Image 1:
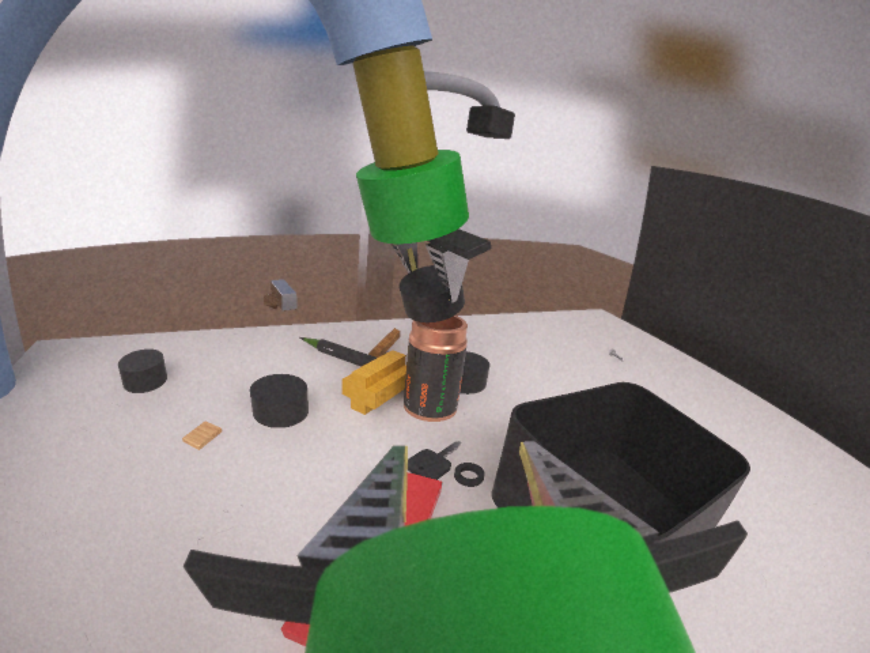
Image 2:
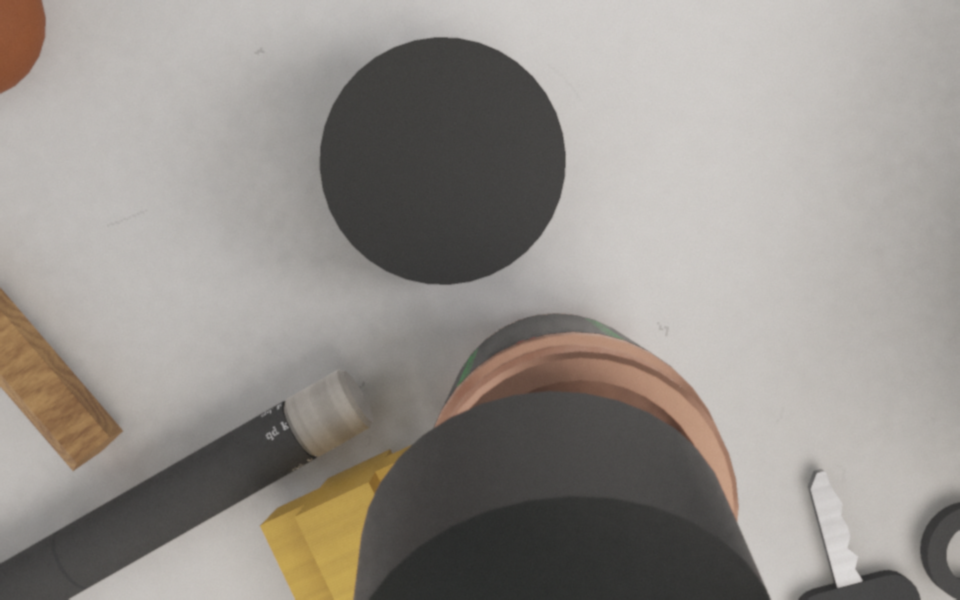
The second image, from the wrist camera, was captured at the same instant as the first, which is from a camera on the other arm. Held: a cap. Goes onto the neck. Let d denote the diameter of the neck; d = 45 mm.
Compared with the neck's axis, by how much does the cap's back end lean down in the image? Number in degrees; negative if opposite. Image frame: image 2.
21

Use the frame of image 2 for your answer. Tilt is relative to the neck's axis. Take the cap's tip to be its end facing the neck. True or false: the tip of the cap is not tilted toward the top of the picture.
False

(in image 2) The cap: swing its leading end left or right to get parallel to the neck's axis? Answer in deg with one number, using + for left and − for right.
-3

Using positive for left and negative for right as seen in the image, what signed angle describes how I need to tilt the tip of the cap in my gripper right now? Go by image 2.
-3°

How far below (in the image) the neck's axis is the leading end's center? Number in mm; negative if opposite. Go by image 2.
3

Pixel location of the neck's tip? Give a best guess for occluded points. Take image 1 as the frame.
(440, 321)

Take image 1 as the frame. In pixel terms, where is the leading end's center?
(434, 304)

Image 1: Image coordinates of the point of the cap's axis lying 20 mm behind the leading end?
(430, 283)

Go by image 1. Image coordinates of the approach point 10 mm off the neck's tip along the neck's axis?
(441, 309)

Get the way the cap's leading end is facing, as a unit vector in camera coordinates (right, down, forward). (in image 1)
[0.16, 0.80, 0.58]

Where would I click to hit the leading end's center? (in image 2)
(547, 555)

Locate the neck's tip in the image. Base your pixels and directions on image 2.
(581, 508)

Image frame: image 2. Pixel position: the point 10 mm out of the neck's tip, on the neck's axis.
(586, 526)

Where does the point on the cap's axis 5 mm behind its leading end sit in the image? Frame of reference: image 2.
(550, 579)

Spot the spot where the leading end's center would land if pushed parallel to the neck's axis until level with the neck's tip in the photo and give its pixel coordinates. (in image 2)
(544, 531)

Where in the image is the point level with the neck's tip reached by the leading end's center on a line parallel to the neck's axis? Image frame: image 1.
(433, 319)

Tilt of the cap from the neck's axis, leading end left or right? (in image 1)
right

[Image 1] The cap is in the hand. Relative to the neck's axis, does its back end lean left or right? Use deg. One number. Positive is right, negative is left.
-14
